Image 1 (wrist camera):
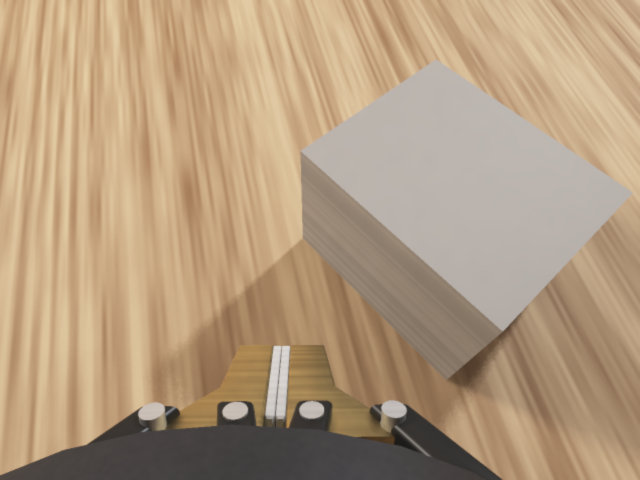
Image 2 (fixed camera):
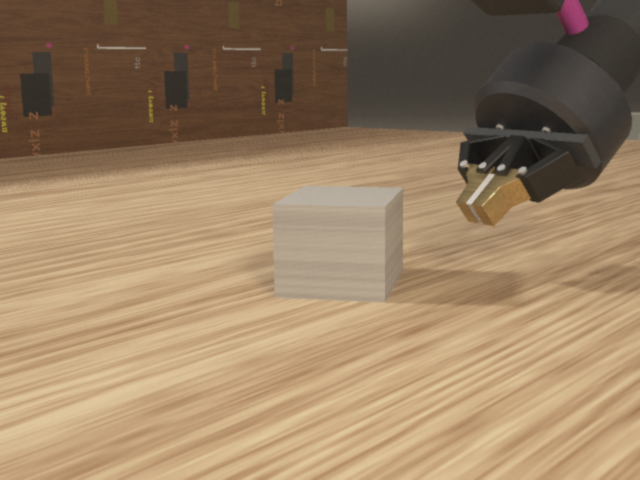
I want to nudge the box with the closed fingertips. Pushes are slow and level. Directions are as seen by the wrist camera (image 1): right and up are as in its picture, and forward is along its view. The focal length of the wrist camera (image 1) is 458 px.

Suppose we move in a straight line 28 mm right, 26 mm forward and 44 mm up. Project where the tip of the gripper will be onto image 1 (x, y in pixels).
(382, 199)

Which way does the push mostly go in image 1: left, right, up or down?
up

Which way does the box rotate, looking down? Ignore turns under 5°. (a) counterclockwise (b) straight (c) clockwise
c
